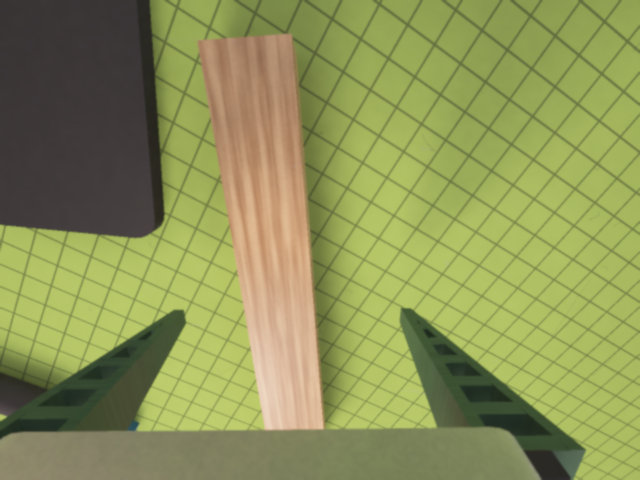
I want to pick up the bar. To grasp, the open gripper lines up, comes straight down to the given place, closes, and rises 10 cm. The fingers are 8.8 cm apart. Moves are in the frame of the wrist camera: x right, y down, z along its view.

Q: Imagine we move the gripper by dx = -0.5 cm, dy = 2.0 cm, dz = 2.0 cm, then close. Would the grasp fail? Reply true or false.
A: false
